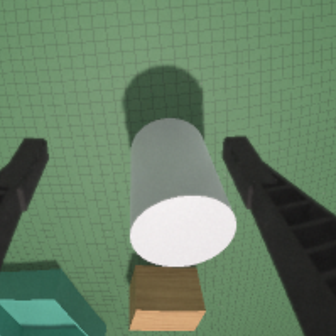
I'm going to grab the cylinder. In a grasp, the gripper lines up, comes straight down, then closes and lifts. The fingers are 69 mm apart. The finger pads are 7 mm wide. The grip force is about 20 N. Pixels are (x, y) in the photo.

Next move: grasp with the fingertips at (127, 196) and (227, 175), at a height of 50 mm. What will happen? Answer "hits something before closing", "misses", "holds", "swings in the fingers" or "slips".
holds
